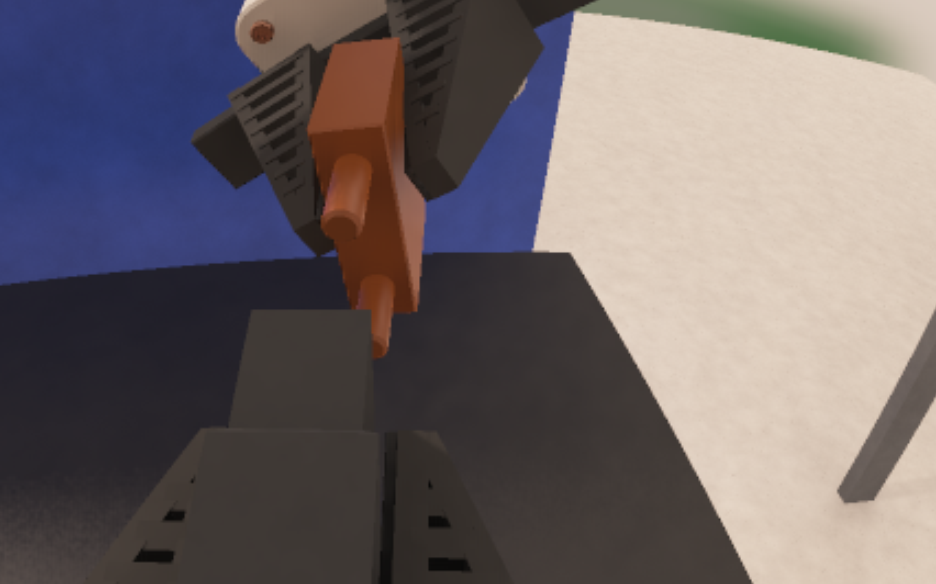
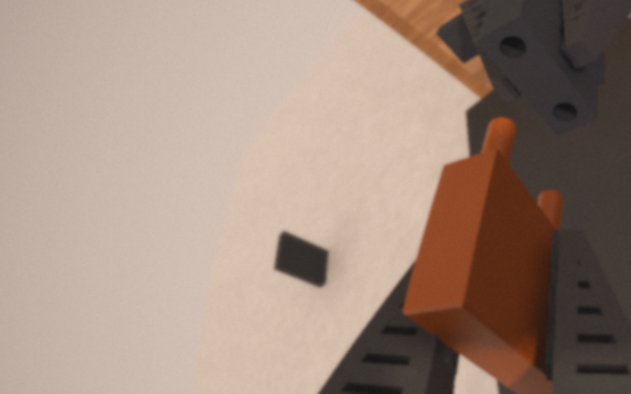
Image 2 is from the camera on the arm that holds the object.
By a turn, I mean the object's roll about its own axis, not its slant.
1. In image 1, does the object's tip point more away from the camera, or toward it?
Toward

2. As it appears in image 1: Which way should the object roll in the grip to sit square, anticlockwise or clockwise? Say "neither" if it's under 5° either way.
Anticlockwise

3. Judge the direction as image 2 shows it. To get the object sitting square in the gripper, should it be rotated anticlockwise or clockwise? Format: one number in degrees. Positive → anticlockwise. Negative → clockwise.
-24.6
